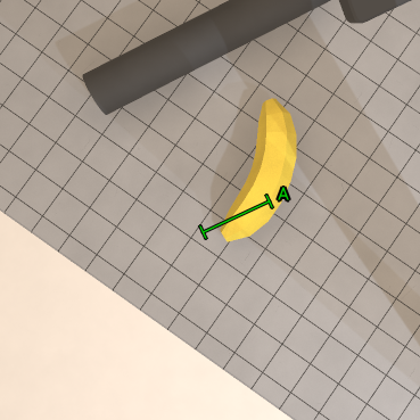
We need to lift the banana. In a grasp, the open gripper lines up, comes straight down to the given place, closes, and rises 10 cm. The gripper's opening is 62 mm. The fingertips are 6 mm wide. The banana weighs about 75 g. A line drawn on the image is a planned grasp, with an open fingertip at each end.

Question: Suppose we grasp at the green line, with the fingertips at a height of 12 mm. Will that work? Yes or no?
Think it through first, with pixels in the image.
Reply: Open fingertips: [203, 232] and [269, 201]
Way in: a finger hits the banana at [274, 191].
Answer: No
